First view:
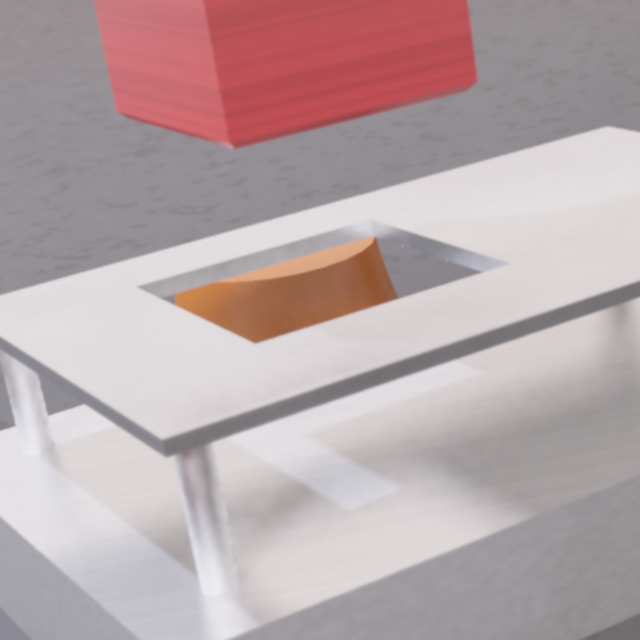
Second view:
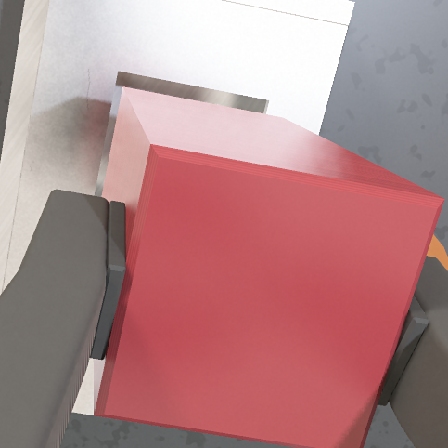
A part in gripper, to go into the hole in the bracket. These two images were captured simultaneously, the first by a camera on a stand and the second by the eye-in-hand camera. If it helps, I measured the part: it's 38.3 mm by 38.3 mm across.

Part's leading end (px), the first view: [294, 105]
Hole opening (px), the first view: [318, 275]
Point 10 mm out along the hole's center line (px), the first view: [307, 210]
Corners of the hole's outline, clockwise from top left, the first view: [135, 286], [370, 219], [512, 263], [255, 344]
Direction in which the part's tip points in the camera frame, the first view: [0.12, 0.91, 0.39]
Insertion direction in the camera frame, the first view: [0.12, 0.91, 0.39]
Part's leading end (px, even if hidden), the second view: [185, 180]
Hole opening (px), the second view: [177, 161]
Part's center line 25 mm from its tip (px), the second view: [200, 206]
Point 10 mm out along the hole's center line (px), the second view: [182, 168]
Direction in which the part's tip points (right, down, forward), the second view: [-0.02, -0.28, 0.96]
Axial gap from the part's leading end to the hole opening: 26 mm
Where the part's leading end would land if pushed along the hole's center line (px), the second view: [173, 160]
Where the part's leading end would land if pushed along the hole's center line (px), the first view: [323, 276]
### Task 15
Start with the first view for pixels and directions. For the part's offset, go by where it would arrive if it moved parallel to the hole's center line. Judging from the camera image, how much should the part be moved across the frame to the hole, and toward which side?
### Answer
1 mm toward the left
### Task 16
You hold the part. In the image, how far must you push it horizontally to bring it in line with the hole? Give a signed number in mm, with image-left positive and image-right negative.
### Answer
+1 mm
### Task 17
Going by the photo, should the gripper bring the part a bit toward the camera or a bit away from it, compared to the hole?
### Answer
A bit away from the camera, 1 mm.
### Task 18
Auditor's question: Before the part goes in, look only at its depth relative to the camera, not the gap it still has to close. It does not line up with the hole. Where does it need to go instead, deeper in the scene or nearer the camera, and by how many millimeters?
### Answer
Deeper in the scene, 1 mm
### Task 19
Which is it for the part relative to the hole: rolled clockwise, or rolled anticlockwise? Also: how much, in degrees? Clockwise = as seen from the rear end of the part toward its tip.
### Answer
0°
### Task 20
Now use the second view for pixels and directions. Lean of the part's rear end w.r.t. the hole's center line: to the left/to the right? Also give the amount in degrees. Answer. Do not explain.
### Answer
0°
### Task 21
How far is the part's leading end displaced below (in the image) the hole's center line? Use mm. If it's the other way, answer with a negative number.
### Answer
0
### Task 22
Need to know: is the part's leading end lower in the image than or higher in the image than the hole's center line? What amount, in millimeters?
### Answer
0 mm
